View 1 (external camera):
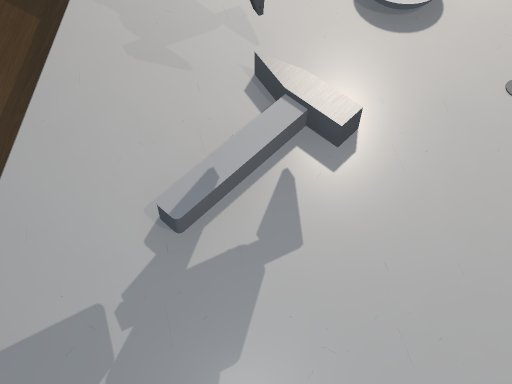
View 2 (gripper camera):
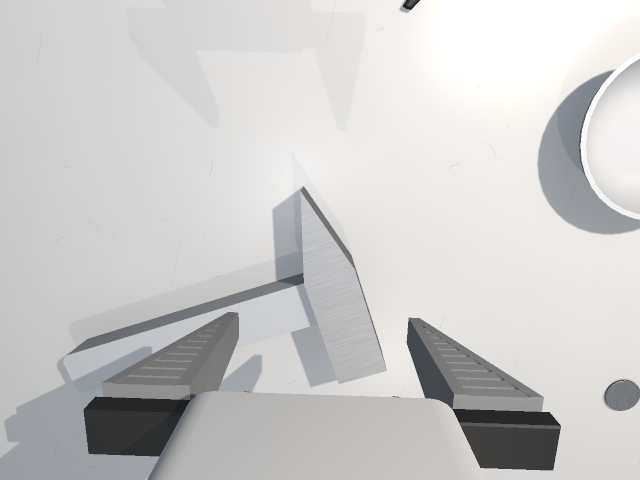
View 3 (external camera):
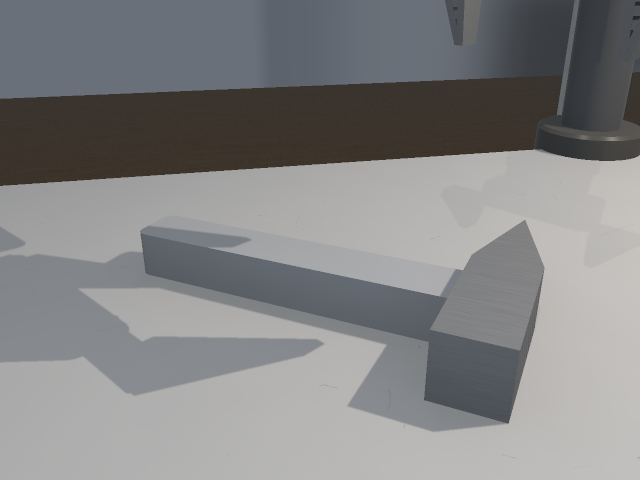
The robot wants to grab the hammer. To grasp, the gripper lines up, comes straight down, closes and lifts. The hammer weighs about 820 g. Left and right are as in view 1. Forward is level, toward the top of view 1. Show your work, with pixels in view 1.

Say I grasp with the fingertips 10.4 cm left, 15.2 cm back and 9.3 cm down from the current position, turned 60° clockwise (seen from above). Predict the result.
Open fingertips: [138, 192] and [200, 227]
Their height above the table: 2.7 cm
Way in: clear.
Between the pads: nothing. They close 0.4 cm short of it.
Answer: The fingers miss it, and close on air.
